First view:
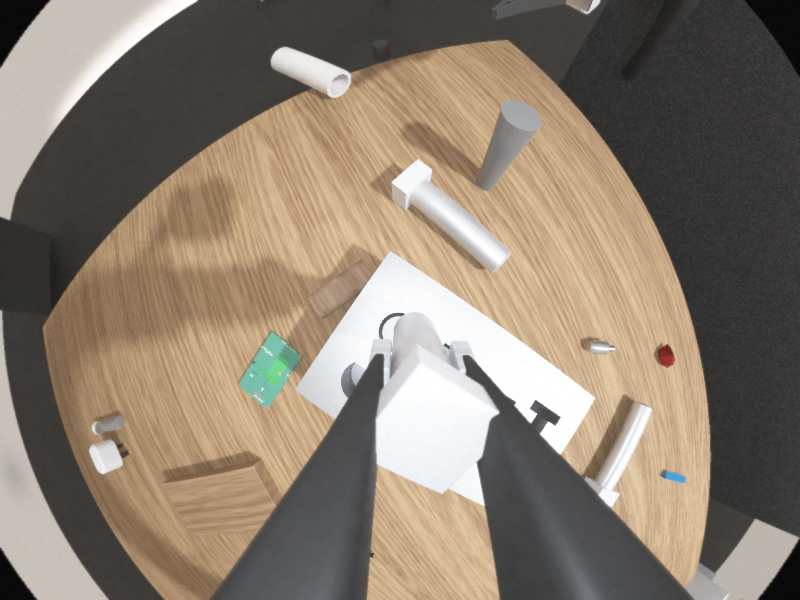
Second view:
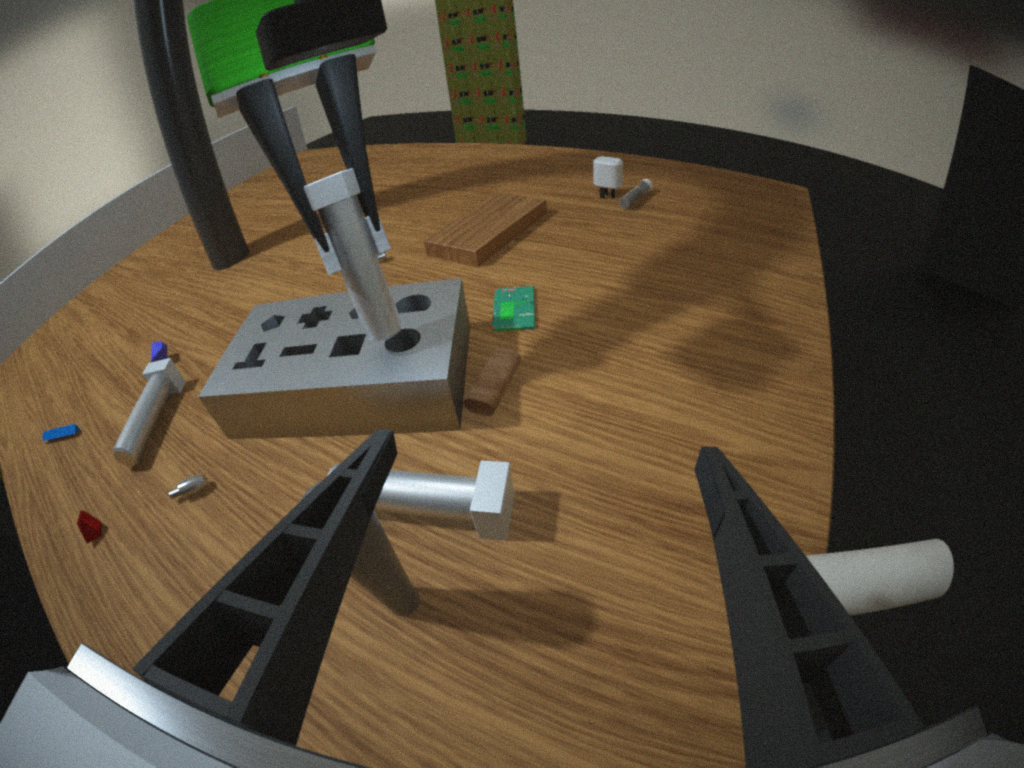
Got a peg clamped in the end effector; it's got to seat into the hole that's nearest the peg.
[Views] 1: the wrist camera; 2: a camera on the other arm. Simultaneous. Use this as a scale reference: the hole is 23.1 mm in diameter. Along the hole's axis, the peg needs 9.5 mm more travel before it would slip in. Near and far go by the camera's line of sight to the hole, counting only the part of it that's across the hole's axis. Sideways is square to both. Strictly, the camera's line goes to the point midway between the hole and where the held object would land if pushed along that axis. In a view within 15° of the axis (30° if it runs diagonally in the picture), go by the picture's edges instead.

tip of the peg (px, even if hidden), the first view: [414, 331]
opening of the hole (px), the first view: [398, 332]
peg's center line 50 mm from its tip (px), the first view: [420, 365]
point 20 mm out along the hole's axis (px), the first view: [398, 331]
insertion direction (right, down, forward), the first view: [0.01, 0.09, 1.00]
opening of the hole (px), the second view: [402, 339]
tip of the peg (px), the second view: [386, 334]
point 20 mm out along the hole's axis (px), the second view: [394, 313]
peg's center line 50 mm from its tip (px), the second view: [356, 256]
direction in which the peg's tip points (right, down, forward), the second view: [0.25, 0.84, 0.48]
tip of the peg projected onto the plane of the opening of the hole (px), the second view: [390, 346]
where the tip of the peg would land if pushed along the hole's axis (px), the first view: [413, 331]
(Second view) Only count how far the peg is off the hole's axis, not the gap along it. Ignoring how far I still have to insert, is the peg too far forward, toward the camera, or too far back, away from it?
It's too far forward.
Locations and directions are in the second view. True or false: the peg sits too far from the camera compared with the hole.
False
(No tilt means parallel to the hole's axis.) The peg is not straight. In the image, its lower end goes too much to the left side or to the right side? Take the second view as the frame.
right
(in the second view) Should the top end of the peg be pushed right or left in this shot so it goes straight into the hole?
Right.
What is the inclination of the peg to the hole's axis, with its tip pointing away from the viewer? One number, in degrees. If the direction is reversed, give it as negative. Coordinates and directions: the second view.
-16
